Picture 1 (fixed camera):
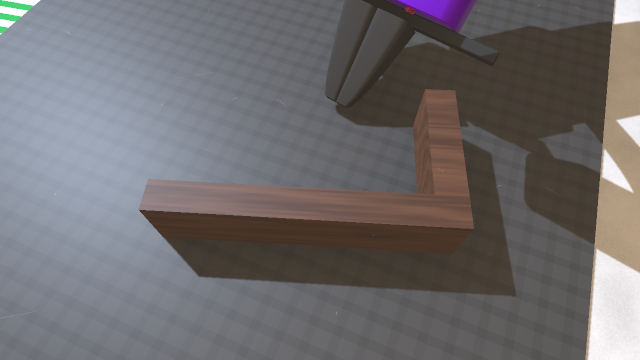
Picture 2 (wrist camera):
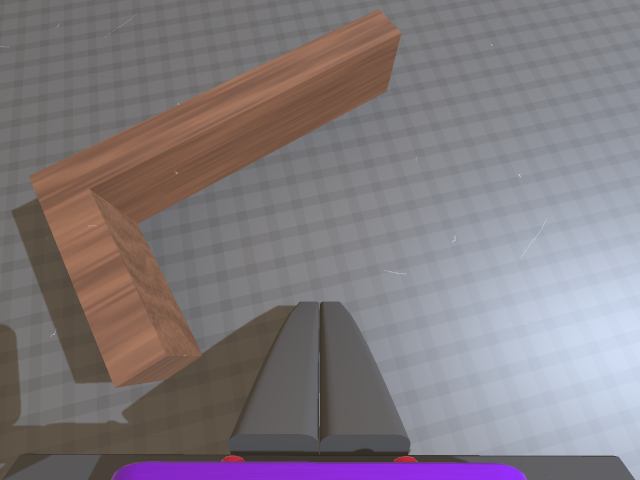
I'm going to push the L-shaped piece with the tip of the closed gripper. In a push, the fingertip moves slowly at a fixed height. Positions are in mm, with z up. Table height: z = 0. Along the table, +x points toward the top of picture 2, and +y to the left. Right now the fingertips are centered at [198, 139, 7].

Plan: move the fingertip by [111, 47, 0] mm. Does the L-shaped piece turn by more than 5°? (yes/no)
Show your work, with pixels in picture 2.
The push goes from [319, 307] to [219, 68].
In picture 2, it goes mostly up.
The center of mass is at [210, 169]. Projected to the push's height, it's at [216, 180].
The push's line passes right of the center of mass.
Pushing up, right of the center of mass, turns it counterclockwise.
Answer: yes
